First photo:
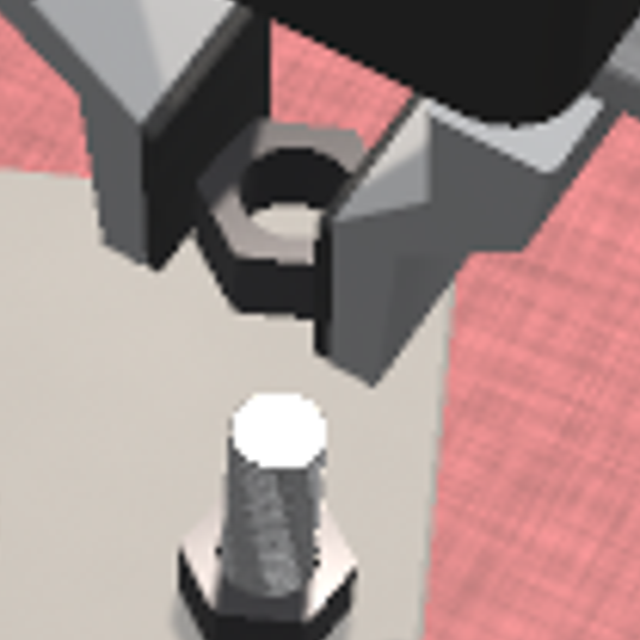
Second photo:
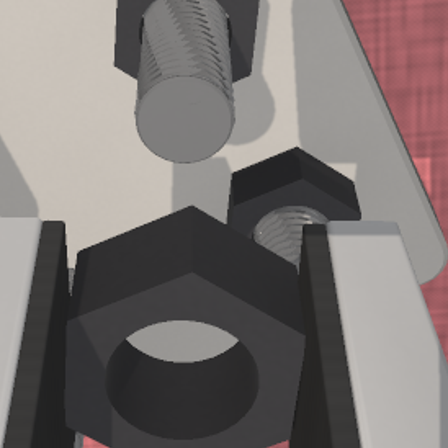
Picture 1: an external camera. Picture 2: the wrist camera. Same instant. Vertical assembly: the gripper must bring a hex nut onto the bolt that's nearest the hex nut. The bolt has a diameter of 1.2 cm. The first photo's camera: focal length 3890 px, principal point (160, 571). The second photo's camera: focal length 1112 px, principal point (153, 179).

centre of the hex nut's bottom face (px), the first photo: (291, 250)
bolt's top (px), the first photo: (279, 430)
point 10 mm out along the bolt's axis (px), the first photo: (283, 380)
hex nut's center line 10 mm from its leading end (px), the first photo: (296, 192)
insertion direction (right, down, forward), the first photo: [-0.03, 0.55, 0.83]
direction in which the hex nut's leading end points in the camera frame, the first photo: [-0.03, 0.55, 0.83]
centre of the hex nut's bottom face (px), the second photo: (182, 307)
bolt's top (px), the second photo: (184, 121)
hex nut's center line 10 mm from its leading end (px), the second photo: (181, 380)
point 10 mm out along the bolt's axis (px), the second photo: (184, 164)
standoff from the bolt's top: 34.9 mm
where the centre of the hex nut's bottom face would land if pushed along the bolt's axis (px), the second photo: (184, 127)
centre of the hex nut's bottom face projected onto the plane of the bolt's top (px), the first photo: (275, 434)
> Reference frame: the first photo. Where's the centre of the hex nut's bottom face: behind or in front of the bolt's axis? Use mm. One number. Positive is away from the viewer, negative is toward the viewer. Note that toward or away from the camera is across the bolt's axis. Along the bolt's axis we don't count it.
-0.6
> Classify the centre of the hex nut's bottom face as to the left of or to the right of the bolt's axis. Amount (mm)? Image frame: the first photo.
left, 0.3 mm
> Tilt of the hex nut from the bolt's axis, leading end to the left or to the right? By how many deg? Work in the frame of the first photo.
0°
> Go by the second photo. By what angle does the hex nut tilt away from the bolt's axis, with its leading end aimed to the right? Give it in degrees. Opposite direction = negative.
0
